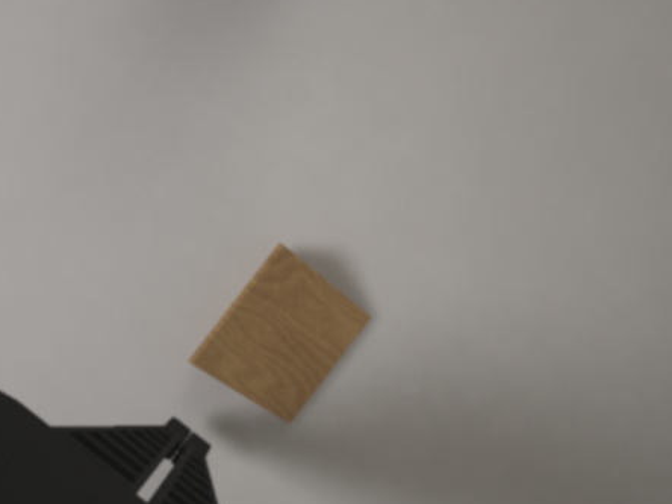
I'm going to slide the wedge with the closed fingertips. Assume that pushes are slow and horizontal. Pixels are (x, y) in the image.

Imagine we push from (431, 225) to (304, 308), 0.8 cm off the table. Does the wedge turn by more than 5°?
No
